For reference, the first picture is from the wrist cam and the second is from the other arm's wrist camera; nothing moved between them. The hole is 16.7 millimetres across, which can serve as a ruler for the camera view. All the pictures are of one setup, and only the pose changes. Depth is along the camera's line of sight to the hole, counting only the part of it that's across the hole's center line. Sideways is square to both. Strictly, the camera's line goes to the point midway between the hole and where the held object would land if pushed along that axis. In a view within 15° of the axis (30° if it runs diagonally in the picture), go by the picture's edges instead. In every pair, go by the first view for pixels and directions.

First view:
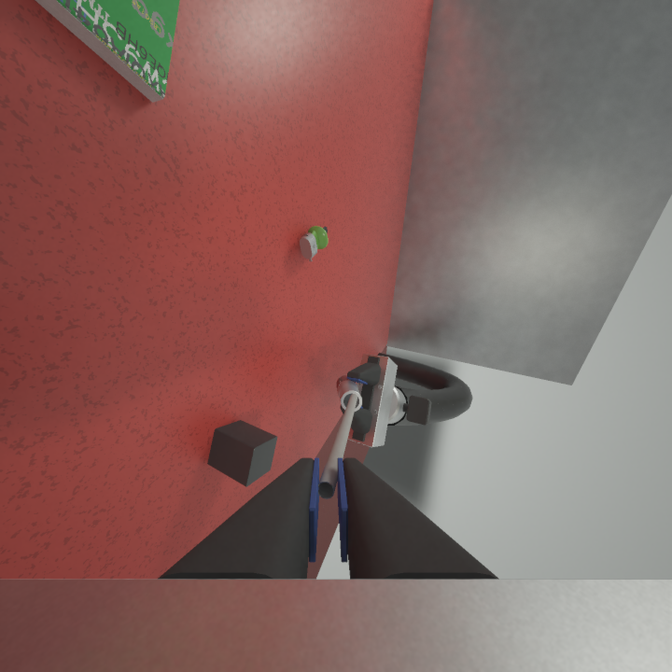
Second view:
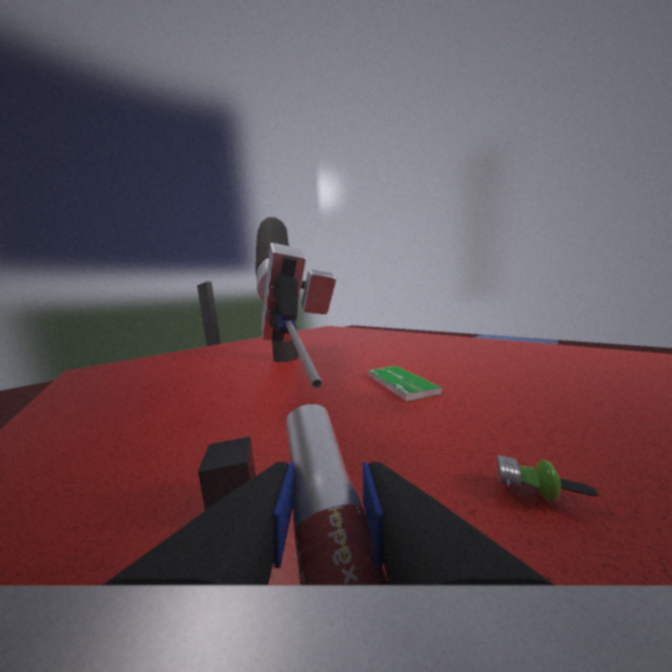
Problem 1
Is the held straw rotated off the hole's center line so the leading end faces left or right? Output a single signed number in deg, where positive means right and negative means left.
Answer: +10
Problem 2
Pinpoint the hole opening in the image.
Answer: [351, 401]
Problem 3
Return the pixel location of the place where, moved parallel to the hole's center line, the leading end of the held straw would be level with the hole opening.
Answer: [351, 390]
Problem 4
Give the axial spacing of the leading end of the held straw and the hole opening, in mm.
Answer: 27.7 mm

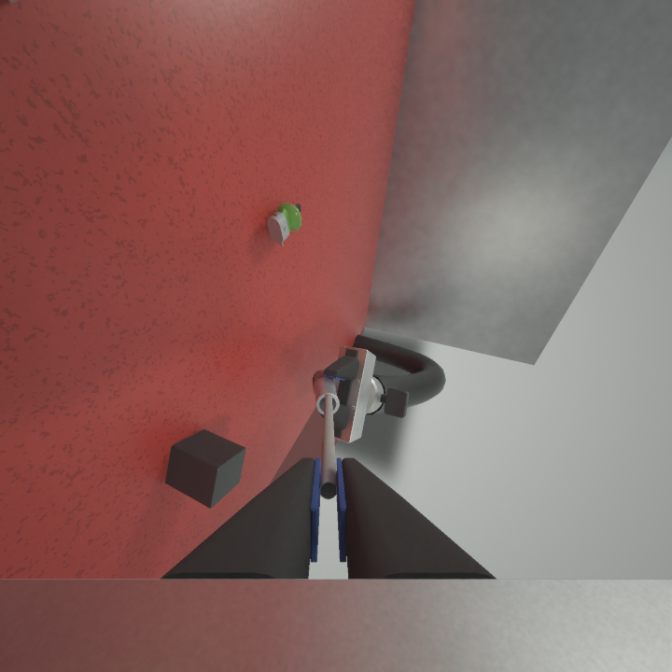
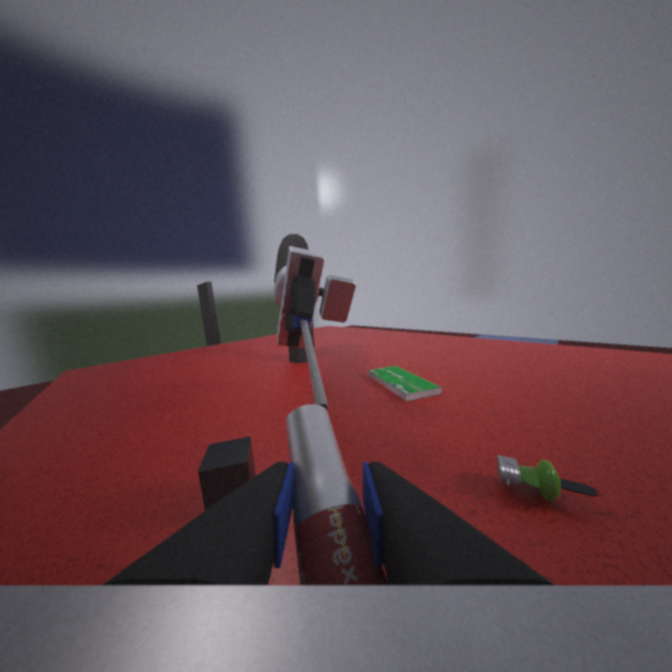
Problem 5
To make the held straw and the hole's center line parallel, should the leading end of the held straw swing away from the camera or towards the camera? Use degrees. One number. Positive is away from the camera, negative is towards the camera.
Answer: -7
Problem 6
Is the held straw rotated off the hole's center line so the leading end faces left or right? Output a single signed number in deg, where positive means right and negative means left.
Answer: +4
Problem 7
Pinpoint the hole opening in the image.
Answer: [327, 404]
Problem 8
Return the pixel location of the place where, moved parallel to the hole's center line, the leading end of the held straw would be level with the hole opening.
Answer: [327, 394]
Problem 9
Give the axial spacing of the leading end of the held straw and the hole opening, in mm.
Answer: 7.3 mm

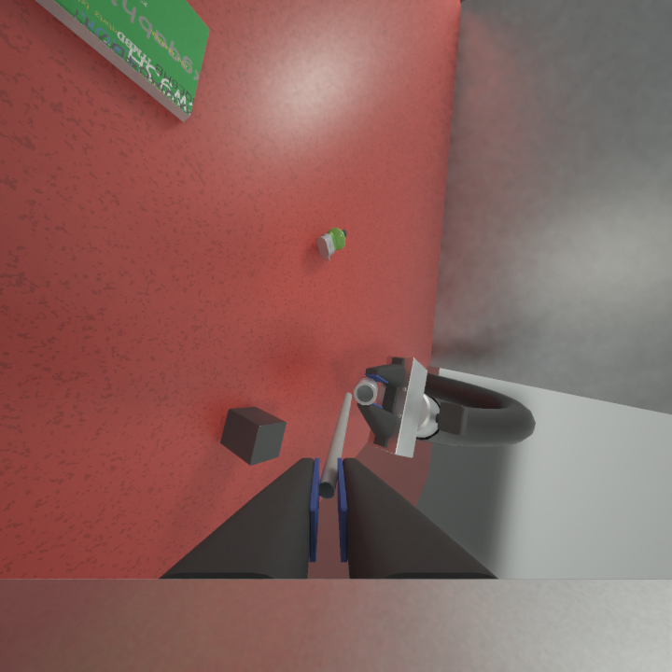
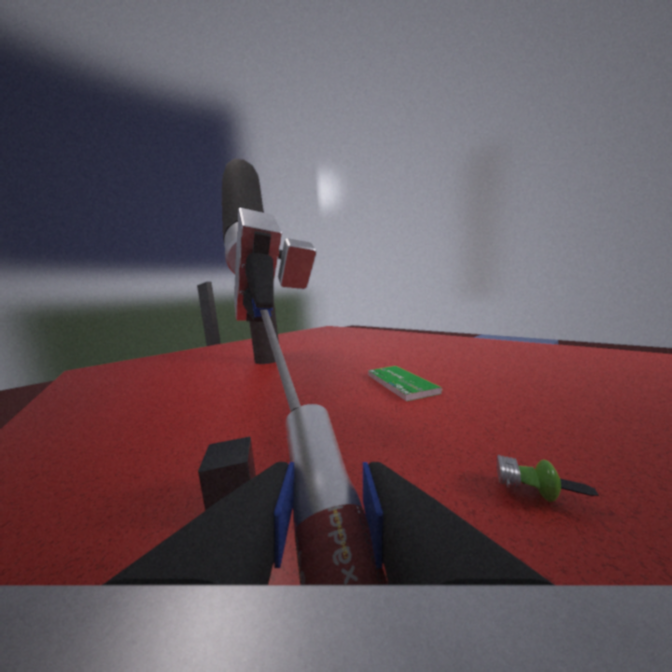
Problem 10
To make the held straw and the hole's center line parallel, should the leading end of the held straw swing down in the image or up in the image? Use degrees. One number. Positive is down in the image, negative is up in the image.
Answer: +7
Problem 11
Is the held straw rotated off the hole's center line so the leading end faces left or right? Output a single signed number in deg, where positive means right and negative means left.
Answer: -3
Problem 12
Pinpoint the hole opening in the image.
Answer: [364, 393]
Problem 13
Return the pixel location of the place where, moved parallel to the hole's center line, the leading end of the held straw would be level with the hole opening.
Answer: [350, 393]
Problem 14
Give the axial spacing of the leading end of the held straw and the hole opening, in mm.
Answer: 18.7 mm

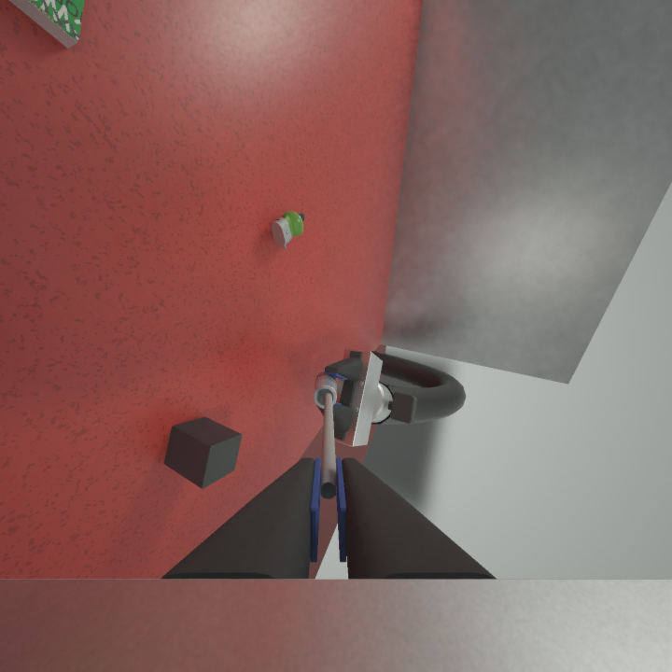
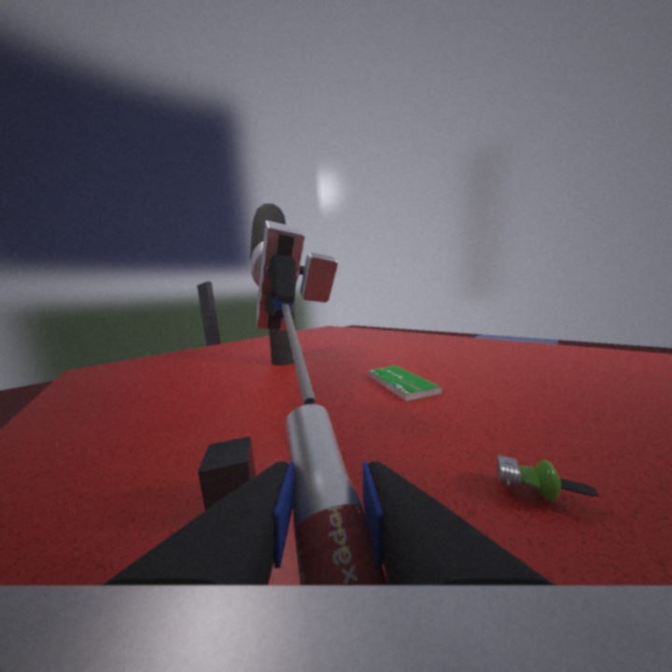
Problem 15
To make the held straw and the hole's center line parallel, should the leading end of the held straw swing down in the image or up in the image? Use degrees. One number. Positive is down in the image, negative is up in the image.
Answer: 0
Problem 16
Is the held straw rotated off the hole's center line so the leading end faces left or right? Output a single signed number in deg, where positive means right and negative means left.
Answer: 0
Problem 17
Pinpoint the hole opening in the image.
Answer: [325, 397]
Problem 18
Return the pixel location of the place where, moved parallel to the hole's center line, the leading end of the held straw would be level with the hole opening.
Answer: [328, 394]
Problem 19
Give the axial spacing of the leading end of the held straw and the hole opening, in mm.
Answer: 9.1 mm
